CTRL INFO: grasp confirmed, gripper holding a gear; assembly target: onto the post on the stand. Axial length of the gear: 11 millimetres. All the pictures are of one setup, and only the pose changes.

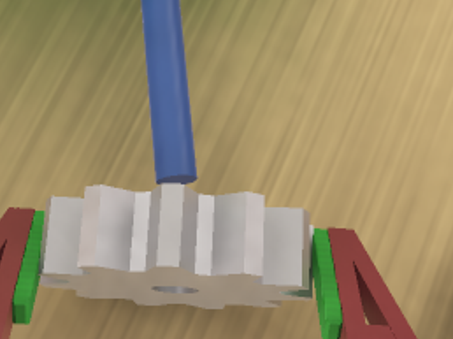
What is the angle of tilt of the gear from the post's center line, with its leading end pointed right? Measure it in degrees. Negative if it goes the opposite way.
9

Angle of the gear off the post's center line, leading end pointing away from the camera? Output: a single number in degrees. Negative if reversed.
0
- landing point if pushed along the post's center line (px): (176, 183)
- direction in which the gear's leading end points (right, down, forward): [0.05, -0.92, 0.39]

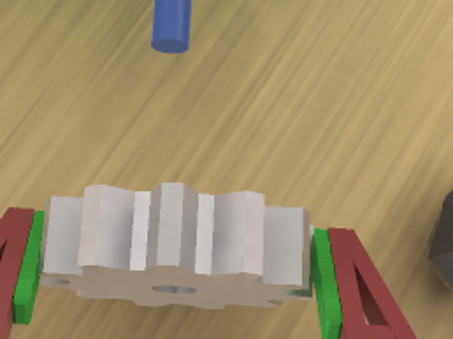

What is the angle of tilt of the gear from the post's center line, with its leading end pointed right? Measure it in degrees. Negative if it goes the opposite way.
0

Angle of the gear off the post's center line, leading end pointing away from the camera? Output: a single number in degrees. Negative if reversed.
0
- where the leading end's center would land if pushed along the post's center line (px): (189, 39)
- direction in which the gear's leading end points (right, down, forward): [0.05, -0.92, 0.39]

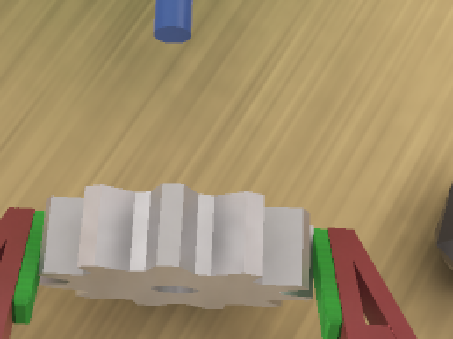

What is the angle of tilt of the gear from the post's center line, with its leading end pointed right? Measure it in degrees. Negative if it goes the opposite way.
1

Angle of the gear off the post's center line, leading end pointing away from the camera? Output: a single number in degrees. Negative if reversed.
-3
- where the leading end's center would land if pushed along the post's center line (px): (186, 35)
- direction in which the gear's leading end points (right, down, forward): [0.05, -0.92, 0.39]

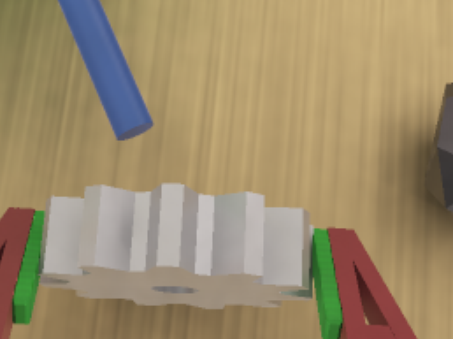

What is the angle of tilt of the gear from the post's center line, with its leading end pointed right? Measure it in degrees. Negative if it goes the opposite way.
27

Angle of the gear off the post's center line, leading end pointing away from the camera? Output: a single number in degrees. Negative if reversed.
6
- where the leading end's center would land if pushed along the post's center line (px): (140, 126)
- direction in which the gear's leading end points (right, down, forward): [0.05, -0.92, 0.39]

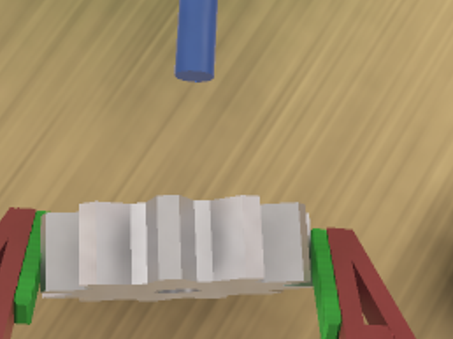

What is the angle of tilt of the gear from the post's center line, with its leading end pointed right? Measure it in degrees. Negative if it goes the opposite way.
-5

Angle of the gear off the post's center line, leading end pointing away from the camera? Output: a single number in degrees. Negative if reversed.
0
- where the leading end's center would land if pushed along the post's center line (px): (184, 73)
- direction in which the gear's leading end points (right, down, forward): [-0.04, -0.95, 0.32]

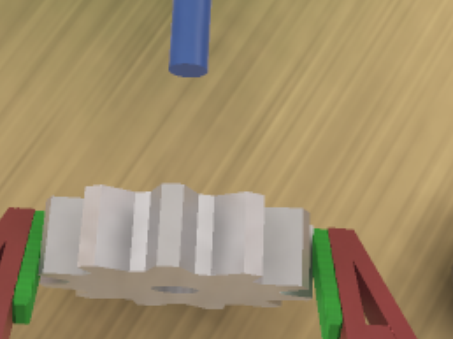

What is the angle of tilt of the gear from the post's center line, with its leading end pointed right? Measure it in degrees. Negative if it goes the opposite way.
0

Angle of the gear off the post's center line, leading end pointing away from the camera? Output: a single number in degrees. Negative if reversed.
0
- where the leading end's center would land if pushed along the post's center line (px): (188, 70)
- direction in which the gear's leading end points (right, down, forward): [0.05, -0.92, 0.39]

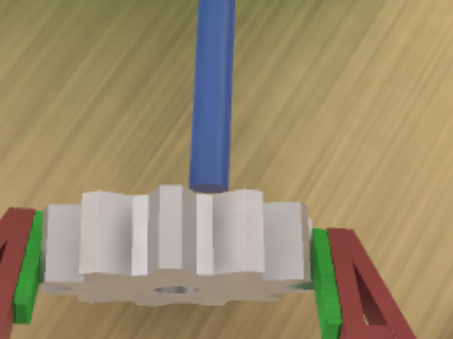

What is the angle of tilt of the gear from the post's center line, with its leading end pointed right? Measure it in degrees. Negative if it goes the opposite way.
-3

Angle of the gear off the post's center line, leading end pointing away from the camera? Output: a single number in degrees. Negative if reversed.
0
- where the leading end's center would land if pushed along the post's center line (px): (179, 182)
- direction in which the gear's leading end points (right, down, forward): [0.00, -0.93, 0.38]

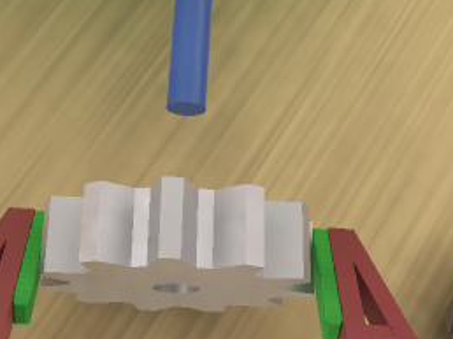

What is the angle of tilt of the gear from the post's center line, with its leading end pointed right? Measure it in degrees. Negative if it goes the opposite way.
-2

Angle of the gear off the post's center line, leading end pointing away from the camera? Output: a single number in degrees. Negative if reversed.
1
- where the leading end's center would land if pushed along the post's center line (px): (186, 109)
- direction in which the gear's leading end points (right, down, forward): [0.03, -0.91, 0.42]
